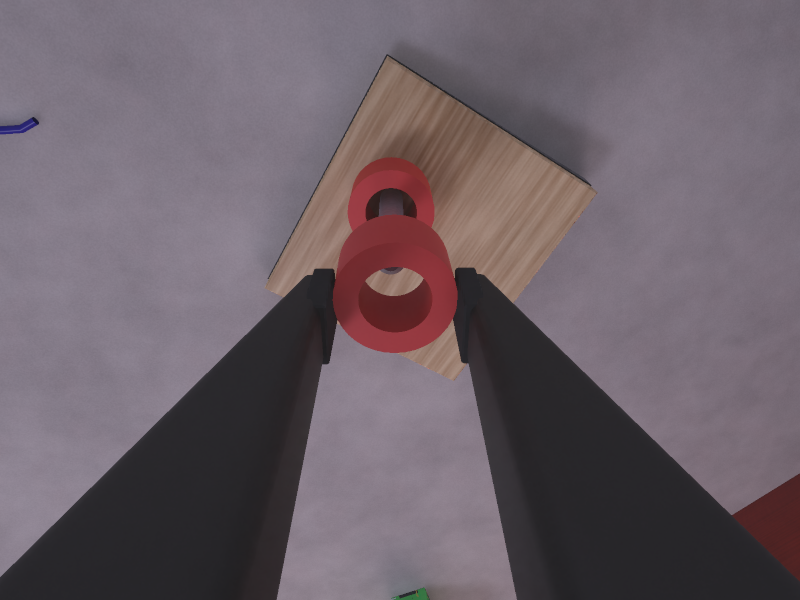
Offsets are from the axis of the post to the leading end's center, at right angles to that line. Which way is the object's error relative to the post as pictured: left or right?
Right
